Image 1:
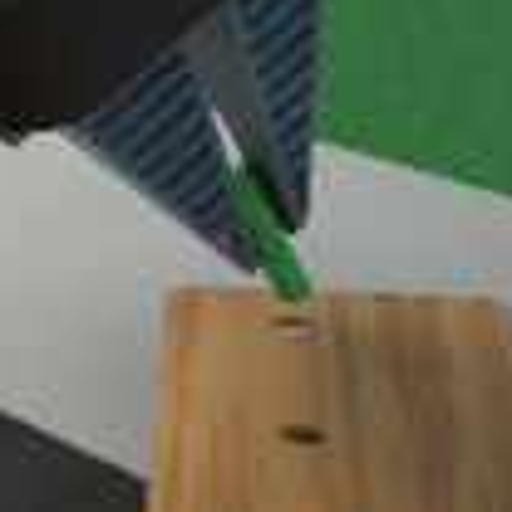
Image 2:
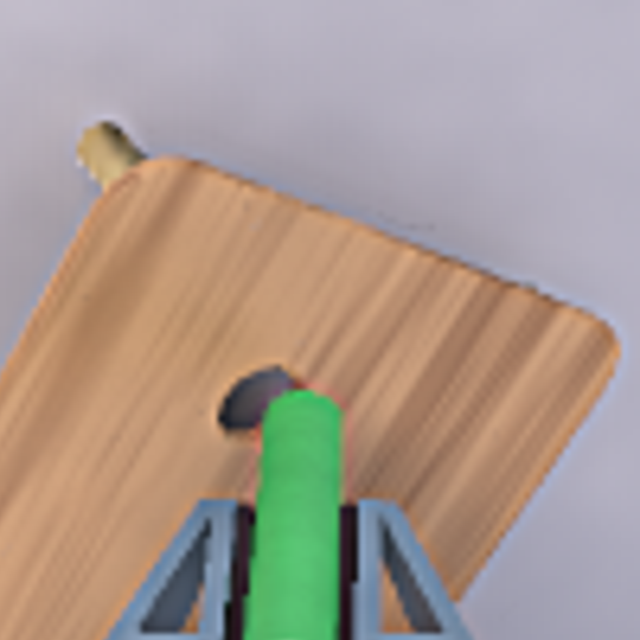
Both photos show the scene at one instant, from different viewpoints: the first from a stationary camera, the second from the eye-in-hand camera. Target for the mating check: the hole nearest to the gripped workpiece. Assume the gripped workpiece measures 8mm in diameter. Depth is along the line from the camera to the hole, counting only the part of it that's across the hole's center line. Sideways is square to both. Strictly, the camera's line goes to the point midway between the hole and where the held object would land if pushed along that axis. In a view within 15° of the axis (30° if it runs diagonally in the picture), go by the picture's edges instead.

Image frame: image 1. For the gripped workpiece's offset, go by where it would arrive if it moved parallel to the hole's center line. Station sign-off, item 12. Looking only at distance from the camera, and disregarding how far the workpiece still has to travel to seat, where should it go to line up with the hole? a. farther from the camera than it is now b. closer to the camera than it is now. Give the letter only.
b
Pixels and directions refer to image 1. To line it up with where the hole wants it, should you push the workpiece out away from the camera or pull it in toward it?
Pull in
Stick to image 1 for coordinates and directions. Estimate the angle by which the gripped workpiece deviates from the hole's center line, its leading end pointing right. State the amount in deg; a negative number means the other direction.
25
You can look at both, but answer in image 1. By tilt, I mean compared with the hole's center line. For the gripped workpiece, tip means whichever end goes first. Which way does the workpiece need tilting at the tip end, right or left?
Left
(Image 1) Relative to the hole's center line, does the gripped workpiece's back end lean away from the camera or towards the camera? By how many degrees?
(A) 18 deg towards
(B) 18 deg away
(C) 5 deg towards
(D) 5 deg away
A
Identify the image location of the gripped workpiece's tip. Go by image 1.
(296, 293)
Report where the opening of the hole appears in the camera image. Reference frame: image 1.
(295, 323)
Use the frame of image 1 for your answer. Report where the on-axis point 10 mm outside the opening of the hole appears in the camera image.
(295, 278)
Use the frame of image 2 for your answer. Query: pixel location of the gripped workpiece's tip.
(304, 416)
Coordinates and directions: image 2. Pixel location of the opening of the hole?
(261, 408)
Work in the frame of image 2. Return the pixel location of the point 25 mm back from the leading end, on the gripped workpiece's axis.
(293, 595)
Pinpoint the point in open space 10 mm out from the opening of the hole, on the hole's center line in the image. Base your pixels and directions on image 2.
(307, 465)
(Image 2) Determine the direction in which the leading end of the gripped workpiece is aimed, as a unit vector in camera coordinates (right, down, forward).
[0.00, -0.58, 0.81]
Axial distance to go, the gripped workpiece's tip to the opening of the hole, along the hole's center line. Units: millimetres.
6 mm
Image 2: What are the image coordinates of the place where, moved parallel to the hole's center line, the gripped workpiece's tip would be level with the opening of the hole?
(278, 385)
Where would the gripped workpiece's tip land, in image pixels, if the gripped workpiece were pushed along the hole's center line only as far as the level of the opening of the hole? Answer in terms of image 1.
(297, 318)
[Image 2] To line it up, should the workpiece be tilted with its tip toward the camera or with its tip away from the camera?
Tilt it 17° with its tip toward the camera.
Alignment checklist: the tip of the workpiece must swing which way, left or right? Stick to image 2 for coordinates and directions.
left
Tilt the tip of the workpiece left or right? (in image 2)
Left
